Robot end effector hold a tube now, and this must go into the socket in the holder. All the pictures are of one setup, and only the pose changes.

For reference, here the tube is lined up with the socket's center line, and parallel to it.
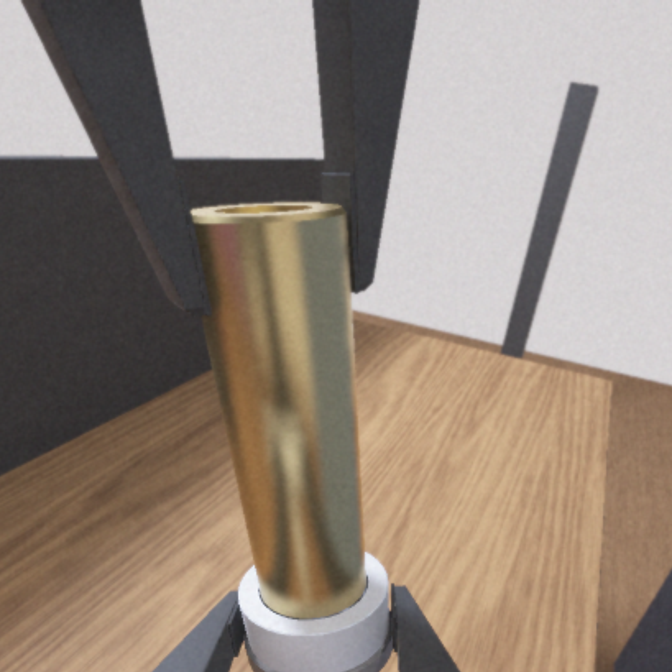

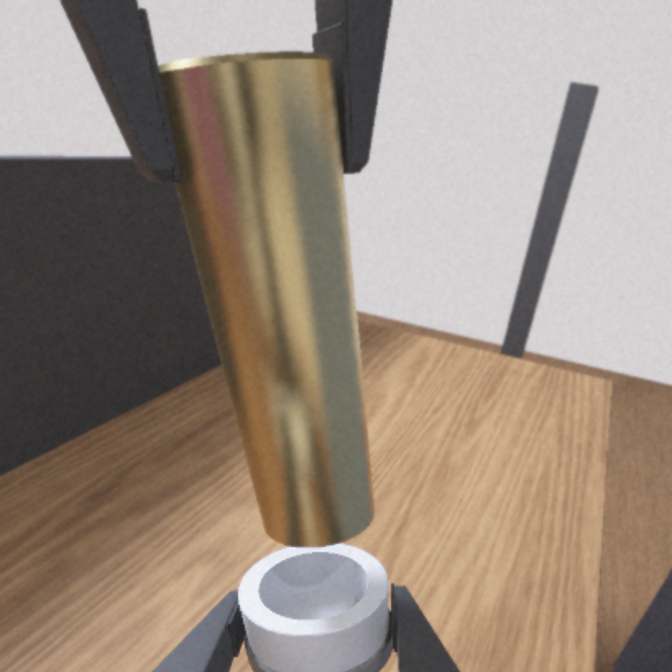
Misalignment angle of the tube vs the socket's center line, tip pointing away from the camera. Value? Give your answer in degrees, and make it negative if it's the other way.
+1
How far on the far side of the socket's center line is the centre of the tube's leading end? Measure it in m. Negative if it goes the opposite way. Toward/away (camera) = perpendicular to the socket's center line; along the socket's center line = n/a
+0.004
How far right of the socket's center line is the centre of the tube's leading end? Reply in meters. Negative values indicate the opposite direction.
+0.004
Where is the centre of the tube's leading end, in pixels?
[319, 515]

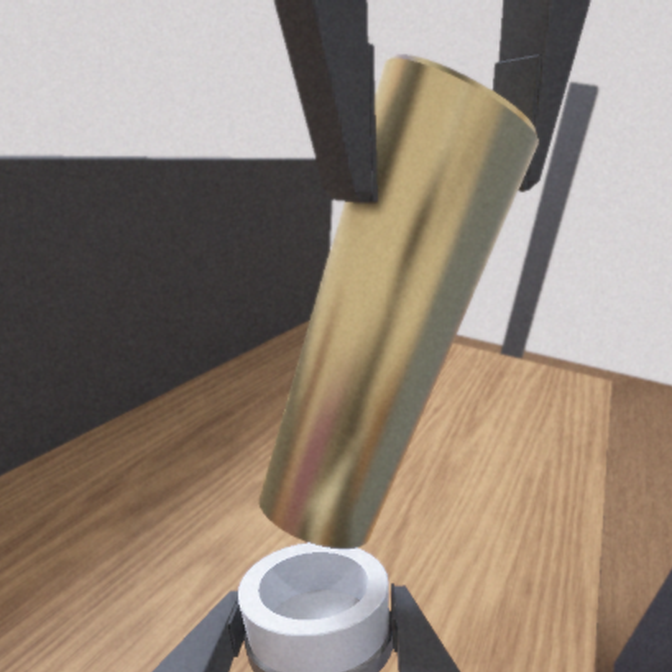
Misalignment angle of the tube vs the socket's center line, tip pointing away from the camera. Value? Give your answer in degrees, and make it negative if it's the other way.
-2
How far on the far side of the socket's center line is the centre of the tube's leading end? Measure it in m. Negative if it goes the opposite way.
0.000
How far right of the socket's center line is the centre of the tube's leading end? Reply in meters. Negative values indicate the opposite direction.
+0.003
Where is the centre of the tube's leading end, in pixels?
[316, 516]

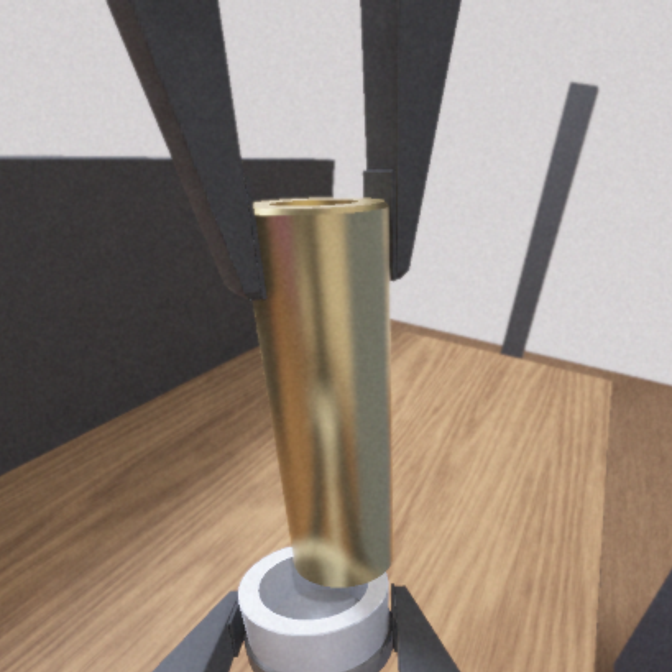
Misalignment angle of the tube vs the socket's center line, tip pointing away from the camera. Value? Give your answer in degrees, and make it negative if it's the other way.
0
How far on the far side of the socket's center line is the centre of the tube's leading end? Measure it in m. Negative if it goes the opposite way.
+0.012
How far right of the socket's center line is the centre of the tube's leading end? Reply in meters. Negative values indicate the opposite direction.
+0.010
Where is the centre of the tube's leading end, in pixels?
[343, 556]

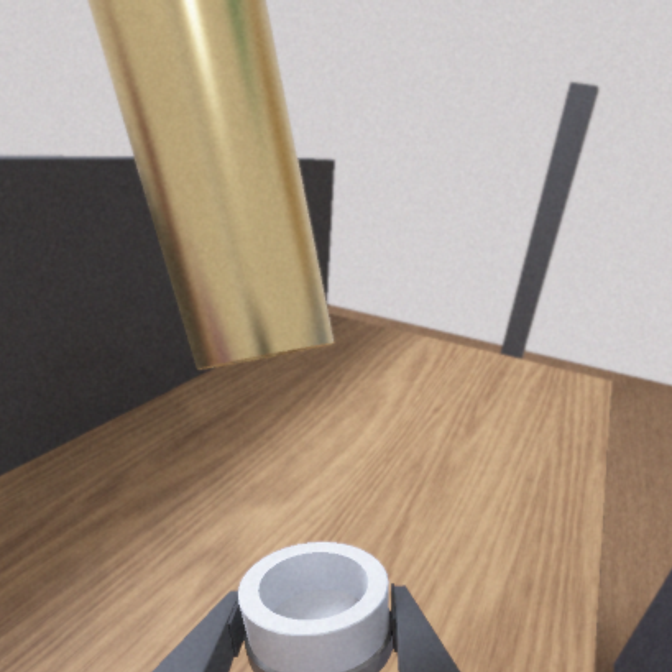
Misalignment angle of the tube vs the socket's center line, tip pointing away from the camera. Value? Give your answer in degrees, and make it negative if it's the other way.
-16
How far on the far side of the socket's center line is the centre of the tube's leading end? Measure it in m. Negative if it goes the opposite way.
+0.004
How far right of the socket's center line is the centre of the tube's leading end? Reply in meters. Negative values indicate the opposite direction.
-0.004
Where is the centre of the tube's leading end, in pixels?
[266, 356]

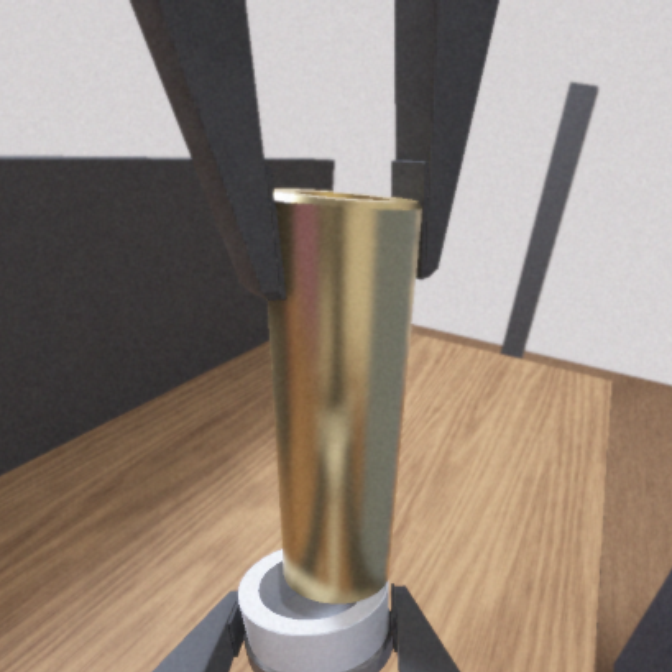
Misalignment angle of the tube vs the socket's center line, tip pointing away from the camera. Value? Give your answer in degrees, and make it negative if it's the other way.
0
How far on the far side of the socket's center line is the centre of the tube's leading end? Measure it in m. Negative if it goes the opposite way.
+0.003
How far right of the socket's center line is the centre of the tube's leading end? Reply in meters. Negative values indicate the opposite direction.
+0.007
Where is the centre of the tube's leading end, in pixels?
[336, 570]

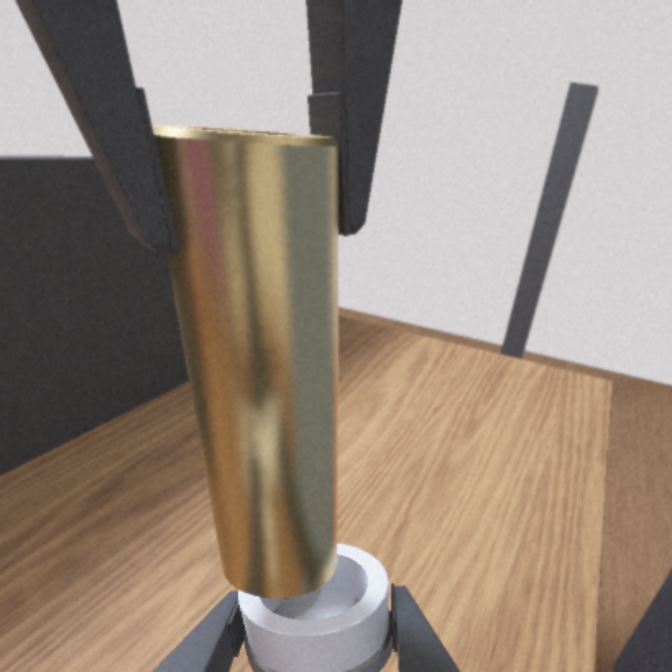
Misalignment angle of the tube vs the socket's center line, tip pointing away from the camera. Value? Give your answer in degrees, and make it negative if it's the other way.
+3
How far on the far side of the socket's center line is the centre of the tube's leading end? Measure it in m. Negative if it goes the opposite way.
-0.003
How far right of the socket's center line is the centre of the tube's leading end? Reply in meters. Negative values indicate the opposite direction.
-0.008
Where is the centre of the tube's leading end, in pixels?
[280, 561]

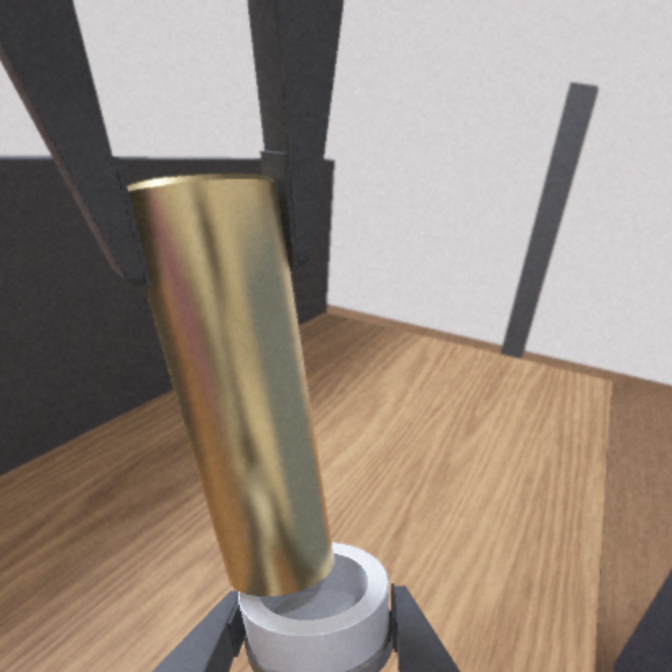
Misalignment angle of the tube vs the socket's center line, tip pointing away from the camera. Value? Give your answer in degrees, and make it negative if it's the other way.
-7
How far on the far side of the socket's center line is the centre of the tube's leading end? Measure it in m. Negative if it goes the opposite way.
+0.004
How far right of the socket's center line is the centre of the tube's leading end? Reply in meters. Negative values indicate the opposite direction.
-0.008
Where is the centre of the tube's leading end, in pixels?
[282, 567]
